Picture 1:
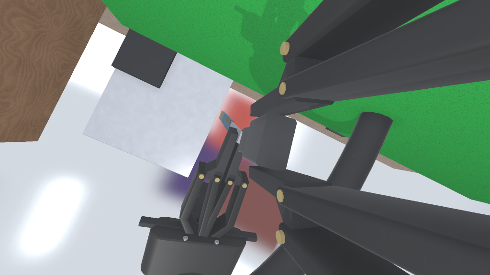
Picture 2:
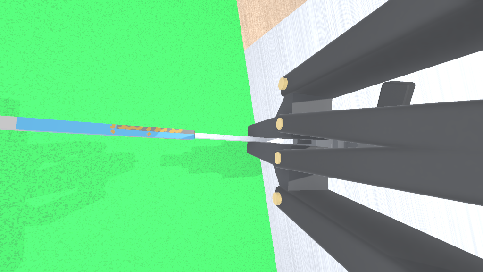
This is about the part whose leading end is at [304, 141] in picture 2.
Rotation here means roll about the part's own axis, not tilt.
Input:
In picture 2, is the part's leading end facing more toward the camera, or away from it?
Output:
toward
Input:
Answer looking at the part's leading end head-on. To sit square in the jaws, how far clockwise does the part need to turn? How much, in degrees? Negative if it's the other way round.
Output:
13
